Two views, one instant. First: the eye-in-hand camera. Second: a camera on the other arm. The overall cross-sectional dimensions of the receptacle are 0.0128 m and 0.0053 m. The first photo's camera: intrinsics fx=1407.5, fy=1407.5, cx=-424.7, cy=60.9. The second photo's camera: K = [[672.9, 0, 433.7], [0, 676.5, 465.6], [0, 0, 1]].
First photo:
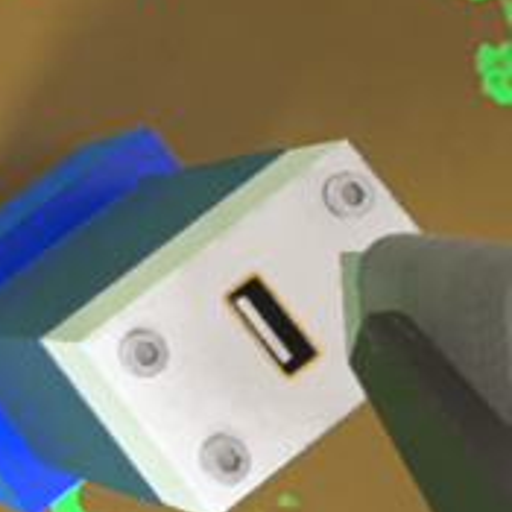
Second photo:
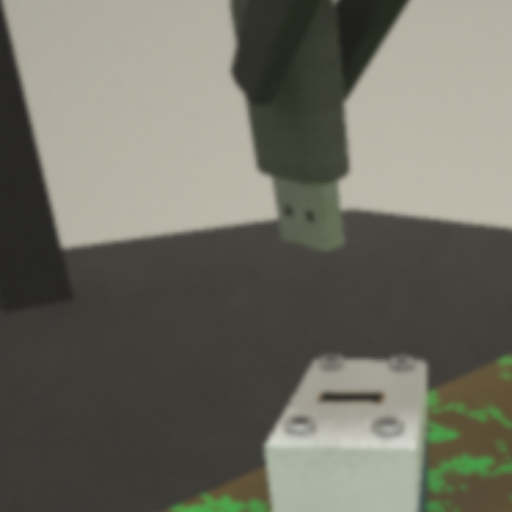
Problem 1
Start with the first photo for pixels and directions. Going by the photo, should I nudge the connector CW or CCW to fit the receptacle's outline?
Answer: Nudge it 34° CCW.
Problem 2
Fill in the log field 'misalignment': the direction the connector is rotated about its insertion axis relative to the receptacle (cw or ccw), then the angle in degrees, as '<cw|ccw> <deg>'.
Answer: cw 34
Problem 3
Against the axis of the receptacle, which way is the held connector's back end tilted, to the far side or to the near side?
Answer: Near side
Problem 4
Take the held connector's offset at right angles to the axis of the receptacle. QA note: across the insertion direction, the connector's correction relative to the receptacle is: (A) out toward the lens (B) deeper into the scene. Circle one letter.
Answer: B
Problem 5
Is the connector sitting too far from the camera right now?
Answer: No
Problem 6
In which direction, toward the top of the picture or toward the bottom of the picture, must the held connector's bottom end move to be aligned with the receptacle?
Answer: Down
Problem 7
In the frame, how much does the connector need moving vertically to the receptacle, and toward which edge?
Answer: 2.5 mm, toward the bottom edge
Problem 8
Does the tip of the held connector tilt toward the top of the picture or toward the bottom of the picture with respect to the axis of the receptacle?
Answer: Up
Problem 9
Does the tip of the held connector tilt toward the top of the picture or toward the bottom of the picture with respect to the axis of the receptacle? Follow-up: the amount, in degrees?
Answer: Up, 6°
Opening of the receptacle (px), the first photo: (271, 325)
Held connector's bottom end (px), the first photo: (364, 306)
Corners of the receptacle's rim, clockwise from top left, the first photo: (225, 297), (255, 273), (319, 354), (288, 378)
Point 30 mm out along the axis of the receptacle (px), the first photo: (407, 330)
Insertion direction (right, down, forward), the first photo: [-0.01, 0.17, 0.99]
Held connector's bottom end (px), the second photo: (312, 242)
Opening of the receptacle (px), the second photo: (351, 397)
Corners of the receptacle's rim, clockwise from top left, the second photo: (323, 392), (383, 393), (380, 403), (318, 401)
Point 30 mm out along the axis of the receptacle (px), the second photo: (343, 248)
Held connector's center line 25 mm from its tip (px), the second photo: (292, 87)
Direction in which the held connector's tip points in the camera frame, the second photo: [0.01, 0.78, 0.62]
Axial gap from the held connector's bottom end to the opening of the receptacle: 31.5 mm
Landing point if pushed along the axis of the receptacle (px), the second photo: (324, 402)
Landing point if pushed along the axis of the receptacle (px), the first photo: (229, 305)
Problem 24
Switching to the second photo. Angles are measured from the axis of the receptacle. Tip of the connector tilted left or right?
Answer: Right
